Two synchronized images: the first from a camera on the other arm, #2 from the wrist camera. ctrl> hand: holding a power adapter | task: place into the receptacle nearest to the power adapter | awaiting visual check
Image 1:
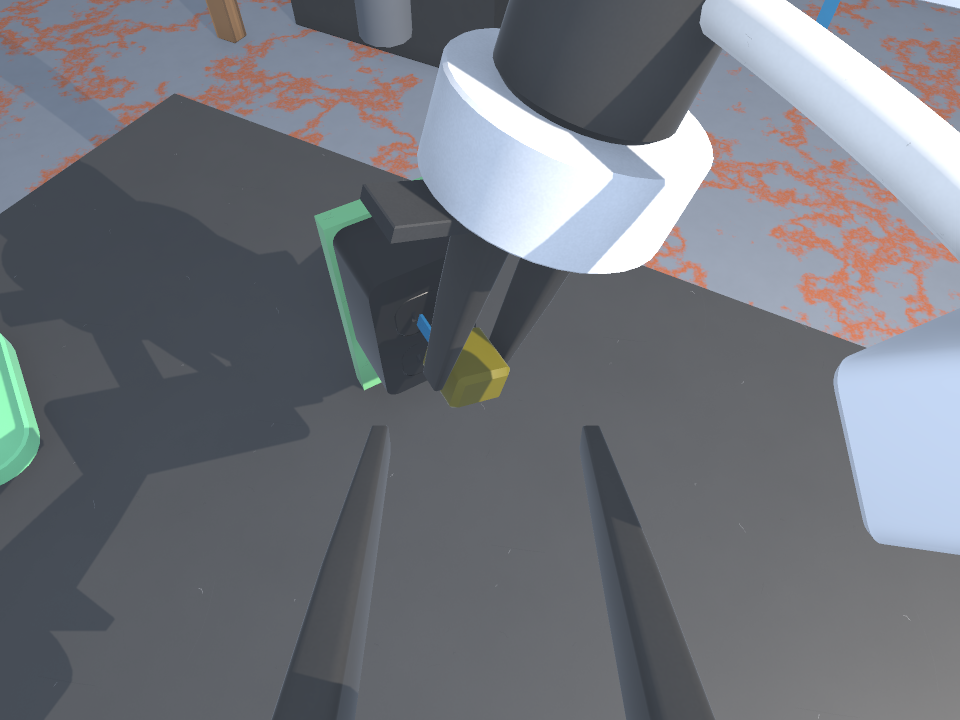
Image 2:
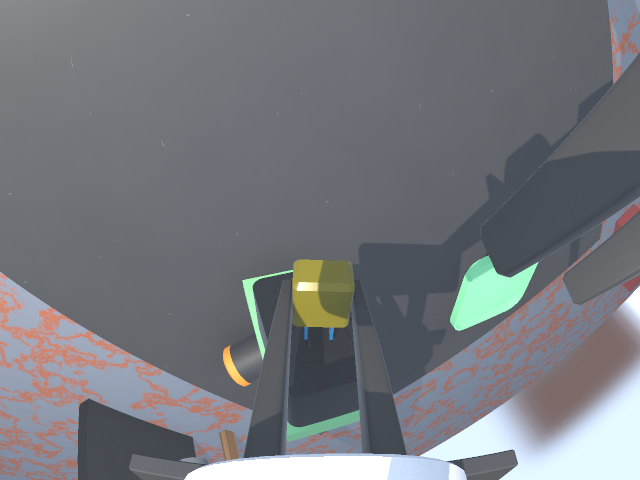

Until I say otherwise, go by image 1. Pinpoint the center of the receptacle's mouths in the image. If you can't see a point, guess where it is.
[426, 311]
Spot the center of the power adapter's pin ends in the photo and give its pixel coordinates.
[431, 316]
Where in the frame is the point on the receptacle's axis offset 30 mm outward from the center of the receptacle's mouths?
[459, 358]
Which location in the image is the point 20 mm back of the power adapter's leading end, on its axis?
[452, 347]
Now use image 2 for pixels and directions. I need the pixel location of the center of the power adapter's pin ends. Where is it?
[318, 335]
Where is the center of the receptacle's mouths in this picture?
[319, 339]
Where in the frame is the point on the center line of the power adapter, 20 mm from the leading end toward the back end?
[320, 311]
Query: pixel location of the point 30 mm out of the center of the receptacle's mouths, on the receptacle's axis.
[321, 301]
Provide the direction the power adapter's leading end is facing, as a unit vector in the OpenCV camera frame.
[-0.04, 0.76, 0.64]
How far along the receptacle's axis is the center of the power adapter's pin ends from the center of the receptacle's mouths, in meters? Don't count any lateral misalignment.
0.004 m
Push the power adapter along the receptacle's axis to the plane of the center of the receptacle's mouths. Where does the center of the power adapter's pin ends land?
[318, 339]
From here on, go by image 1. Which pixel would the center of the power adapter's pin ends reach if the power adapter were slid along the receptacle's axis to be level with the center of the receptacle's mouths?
[427, 311]
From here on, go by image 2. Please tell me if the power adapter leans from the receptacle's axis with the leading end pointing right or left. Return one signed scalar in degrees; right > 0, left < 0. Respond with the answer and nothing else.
-1.8
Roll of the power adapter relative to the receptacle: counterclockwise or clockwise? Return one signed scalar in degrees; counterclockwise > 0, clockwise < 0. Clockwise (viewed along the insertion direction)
-18.1
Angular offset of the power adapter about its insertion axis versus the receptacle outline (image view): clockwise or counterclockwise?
clockwise
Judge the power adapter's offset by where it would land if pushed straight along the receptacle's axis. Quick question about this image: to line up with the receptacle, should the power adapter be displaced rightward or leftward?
It should be displaced rightward.
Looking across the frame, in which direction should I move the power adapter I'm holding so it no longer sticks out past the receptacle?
To the right.
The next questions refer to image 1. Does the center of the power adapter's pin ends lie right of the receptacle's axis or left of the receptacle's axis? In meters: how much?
0.000 m
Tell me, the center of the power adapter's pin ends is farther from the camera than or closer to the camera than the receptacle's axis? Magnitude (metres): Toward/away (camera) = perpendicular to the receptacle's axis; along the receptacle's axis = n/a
0.001 m farther
